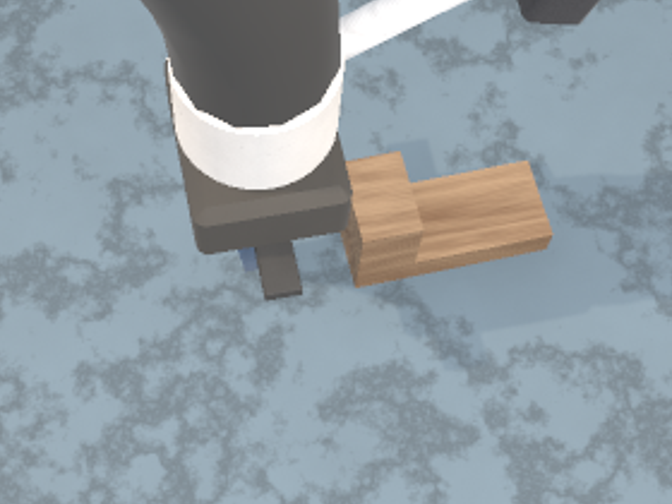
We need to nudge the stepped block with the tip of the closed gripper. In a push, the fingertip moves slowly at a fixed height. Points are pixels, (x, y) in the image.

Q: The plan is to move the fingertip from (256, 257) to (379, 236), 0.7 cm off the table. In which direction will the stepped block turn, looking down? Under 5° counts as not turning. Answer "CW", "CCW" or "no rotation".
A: no rotation
